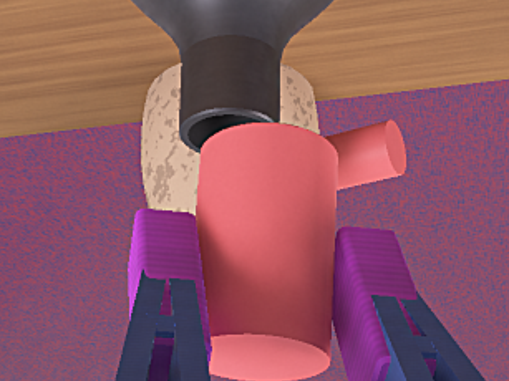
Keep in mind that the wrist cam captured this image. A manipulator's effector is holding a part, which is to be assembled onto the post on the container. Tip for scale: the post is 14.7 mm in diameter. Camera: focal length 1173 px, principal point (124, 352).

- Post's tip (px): (228, 135)
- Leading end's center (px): (268, 156)
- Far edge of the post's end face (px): (229, 159)
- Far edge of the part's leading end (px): (267, 187)
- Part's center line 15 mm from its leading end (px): (262, 257)
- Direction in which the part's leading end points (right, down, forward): [0.09, -0.94, 0.32]
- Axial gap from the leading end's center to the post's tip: 8.6 mm
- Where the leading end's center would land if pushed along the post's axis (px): (269, 100)
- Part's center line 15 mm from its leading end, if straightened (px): (267, 258)
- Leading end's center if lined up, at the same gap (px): (227, 188)
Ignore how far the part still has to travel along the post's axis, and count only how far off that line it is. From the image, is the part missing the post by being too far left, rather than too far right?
No
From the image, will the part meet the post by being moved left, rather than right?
Yes
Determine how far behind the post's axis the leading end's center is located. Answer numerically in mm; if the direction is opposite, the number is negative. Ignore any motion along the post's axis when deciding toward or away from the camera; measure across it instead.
-9.8
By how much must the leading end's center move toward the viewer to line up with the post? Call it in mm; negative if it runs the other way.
-9.8
